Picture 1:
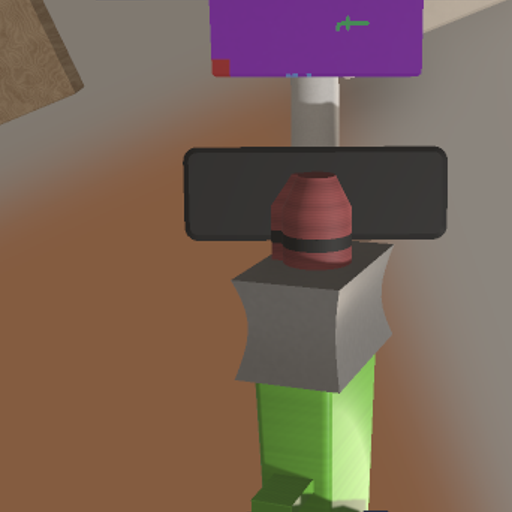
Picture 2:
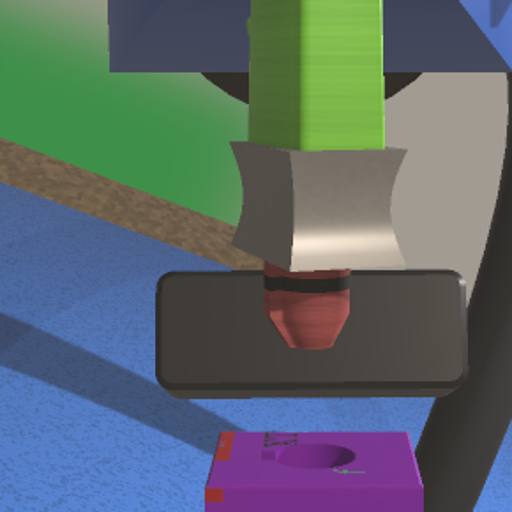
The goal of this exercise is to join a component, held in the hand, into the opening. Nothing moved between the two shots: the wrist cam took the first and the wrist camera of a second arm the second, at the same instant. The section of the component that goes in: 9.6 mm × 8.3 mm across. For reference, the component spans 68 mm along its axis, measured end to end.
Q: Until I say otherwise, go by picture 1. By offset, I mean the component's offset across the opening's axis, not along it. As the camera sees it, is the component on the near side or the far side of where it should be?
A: the near side
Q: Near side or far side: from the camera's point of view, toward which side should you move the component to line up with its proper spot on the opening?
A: Far side
